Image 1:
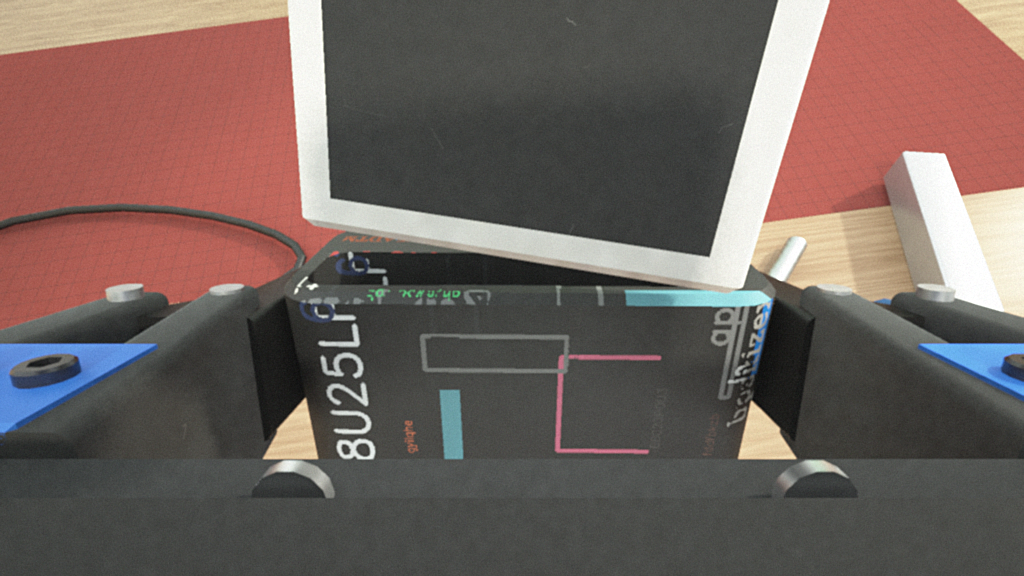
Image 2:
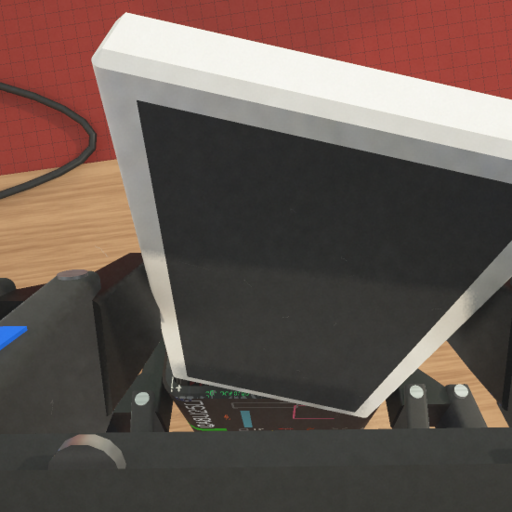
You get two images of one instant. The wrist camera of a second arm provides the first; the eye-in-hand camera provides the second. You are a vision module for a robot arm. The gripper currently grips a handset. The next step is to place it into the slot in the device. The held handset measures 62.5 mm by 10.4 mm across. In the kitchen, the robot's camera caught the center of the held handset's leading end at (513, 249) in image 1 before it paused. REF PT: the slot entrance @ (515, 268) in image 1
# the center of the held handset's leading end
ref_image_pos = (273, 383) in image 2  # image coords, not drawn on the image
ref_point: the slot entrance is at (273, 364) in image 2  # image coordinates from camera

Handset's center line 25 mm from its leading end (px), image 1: (532, 64)
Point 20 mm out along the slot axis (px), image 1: (515, 145)
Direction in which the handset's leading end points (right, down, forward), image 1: [-0.10, 0.91, 0.40]
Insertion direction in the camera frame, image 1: [0.00, 0.91, 0.41]
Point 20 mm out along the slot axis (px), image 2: (273, 341)
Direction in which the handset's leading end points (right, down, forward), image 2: [-0.13, 0.52, 0.85]
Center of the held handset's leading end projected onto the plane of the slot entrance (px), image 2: (273, 389)
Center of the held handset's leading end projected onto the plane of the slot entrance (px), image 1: (513, 289)

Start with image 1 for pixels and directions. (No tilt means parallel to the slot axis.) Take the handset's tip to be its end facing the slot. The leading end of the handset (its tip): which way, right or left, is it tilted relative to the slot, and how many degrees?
Left, 5.7°

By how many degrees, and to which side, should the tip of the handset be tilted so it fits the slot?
5.7° to the right

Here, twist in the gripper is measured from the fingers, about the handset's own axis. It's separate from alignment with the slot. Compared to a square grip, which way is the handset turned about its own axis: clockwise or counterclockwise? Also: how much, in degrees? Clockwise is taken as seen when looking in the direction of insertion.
Clockwise, 10.7°

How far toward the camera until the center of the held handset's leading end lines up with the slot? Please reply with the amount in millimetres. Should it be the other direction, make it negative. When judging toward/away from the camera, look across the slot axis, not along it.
-9

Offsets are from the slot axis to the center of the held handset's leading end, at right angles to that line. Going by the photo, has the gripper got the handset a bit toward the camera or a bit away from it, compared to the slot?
A bit toward the camera, 9 mm.

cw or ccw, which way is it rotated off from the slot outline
cw

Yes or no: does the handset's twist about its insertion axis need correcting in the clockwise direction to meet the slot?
No

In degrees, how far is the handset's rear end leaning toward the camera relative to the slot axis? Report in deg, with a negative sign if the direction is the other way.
-0.3
